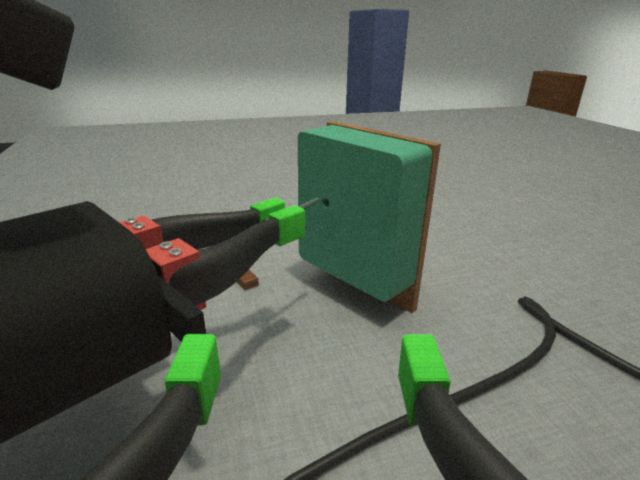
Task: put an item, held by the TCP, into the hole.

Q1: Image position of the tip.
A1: [320, 198]
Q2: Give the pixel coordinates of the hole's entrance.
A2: [325, 203]
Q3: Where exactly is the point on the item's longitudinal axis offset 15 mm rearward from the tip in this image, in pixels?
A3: [305, 205]
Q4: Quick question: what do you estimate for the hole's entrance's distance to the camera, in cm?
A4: 27.7 cm
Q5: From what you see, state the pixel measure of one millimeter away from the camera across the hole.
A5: 1.0
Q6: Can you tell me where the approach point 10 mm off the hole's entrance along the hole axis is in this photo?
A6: [314, 207]
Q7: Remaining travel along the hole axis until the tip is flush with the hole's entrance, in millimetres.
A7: 6.8 mm
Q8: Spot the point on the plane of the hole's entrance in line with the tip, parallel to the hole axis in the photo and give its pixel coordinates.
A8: [327, 195]
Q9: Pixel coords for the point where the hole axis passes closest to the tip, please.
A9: [318, 205]
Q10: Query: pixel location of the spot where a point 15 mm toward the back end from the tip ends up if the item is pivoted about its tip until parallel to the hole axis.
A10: [303, 204]
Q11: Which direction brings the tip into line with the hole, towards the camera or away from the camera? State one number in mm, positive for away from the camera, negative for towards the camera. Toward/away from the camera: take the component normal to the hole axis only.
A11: 4.5
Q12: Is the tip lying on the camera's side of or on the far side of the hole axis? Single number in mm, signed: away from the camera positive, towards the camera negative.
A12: -4.5
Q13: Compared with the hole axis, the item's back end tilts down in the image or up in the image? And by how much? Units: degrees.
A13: down, 5°
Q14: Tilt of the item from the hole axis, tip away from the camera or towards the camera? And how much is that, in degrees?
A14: away, 7°
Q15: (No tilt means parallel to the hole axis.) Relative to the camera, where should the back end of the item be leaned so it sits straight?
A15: Away from the camera
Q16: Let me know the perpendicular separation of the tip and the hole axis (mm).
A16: 6.0 mm
